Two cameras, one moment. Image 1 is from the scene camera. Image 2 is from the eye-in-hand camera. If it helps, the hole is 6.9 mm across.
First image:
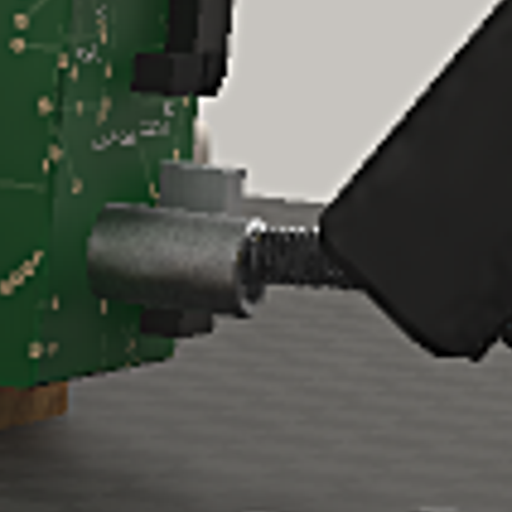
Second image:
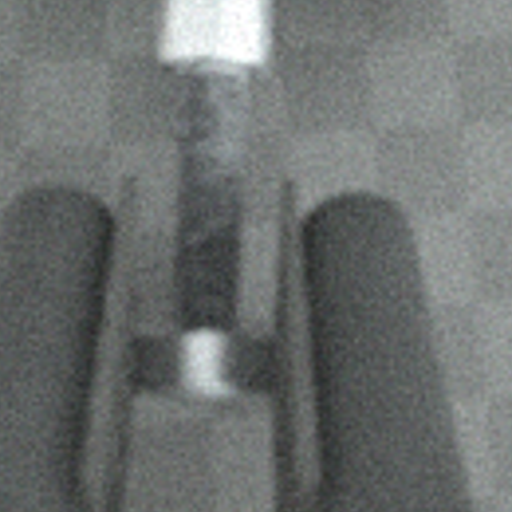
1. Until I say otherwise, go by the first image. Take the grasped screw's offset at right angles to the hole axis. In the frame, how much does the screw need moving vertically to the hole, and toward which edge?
1.6 mm, toward the bottom edge
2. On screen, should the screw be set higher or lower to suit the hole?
lower
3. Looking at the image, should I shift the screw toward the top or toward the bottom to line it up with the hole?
Shift it toward the bottom of the image.
